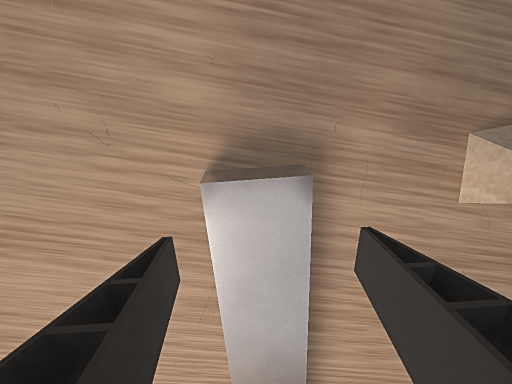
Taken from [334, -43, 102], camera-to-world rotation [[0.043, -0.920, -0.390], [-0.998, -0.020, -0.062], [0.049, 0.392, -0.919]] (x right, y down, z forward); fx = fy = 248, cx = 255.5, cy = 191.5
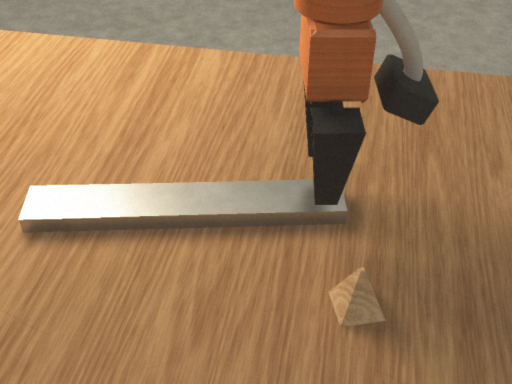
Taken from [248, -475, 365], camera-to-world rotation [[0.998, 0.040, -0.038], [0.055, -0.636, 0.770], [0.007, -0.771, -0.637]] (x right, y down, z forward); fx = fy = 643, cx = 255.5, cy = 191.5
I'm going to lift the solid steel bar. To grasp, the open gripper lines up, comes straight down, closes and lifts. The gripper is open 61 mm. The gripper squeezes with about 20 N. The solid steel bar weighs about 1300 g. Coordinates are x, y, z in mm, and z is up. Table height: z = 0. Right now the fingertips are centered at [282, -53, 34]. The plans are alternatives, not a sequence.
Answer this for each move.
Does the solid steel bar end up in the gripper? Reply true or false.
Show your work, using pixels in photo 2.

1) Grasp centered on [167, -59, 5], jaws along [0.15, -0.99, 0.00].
Open fingertips: [185, 181] and [186, 227]
Their height above the table: 5 mm
Way in: clear.
The fingers overlap it by 9 mm from their tips.
Width at the pads: 43 mm
Once gripped, the pads press on it head-on.
Weight: about 1300 g
Center of mass: [186, 204], 1 mm horizontally from the middle of where it's gripped
The pads can hold that.
Answer: true

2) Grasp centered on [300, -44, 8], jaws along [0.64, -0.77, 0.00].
Open fingertips: [316, 179] and [364, 215]
Their height above the table: 8 mm
Way in: clear.
The fingers overlap it by 7 mm from their tips.
They meet a corner or a slope.
That's too steep for friction to hold.
Answer: false

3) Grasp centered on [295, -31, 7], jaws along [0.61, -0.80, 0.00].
Open fingertips: [312, 169] and [356, 206]
Their height above the table: 7 mm
Way in: clear.
The fingers overlap it by 7 mm from their tips.
They meet a corner or a slope.
That's too steep for friction to hold.
Answer: false

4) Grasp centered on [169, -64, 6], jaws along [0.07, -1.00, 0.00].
Open fingertips: [188, 184] and [184, 231]
Their height above the table: 6 mm
Way in: clear.
The fingers overlap it by 9 mm from their tips.
Width at the pads: 43 mm
Once gripped, the pads press on it head-on.
Weight: about 1300 g
Center of mass: [186, 204], 1 mm horizontally from the middle of where it's gripped
The pads can hold that.
Answer: true

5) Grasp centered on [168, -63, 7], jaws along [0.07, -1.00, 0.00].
Open fingertips: [187, 182] and [182, 229]
Their height above the table: 7 mm
Way in: clear.
The fingers overlap it by 7 mm from their tips.
Width at the pads: 43 mm
Once gripped, the pads press on it head-on.
Weight: about 1300 g
Center of mass: [186, 204], 1 mm horizontally from the middle of where it's gripped
The pads can hold that.
Answer: true
